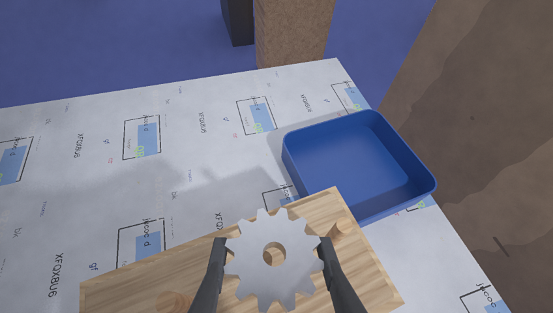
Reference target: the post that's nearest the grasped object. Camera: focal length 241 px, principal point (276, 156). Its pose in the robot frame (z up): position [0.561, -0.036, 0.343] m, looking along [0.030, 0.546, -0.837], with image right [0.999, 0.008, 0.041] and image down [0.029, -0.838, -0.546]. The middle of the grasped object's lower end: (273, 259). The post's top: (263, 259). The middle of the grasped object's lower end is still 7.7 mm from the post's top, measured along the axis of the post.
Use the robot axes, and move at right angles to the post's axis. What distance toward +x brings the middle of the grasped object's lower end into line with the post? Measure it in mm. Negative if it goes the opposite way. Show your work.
Move to the right ≈ -5.1 mm, along [1.00, 0.01, 0.00]
Move toward the bottom of the picture ≈ -0.9 mm, along [0.01, -1.00, 0.00]
x: -5.1 × 1.0 + -0.9 × 0.01 = -5.1 mm
Answer: -5.1

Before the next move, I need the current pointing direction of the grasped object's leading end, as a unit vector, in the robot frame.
[-0.03, -0.05, -1.00]

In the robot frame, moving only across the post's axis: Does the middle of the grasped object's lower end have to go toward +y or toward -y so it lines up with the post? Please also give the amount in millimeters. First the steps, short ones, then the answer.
Move to the right ≈ -5.1 mm, along [1.00, 0.01, 0.00]
Move toward the bottom of the picture ≈ -0.9 mm, along [0.01, -1.00, 0.00]
y: -5.1 × 0.01 + -0.9 × -1.0 = 0.8 mm
Answer: 0.8 mm +y

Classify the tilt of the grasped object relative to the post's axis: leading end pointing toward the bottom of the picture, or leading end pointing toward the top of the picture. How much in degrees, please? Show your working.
Leading end at (273, 259)
10 mm back along its center line: (274, 254)
If it were straight, that would be at (273, 255)
The difference has a component of 1.1 px toward the top of the picture
At about 2.12 px/mm, that's 1.1 / 2.12 = 0.5 mm
Its tail end leans asin(0.5 / 10) = 3° that way, so its leading end points toward the bottom of the picture
Answer: 3° down

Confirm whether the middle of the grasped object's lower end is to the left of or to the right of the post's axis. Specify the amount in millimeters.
5.1 mm right

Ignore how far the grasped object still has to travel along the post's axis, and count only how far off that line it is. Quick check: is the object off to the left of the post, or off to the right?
It's off to the right.

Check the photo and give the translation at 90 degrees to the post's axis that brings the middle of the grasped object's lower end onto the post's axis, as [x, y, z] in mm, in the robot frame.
[-5.1, 0.9, 0.0]

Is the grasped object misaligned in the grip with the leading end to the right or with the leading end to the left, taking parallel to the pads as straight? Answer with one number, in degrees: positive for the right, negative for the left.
0
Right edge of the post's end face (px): (272, 259)
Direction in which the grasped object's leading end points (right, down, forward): [-0.07, 0.59, 0.81]
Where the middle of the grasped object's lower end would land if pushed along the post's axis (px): (272, 261)
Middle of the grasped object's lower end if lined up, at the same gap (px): (263, 257)
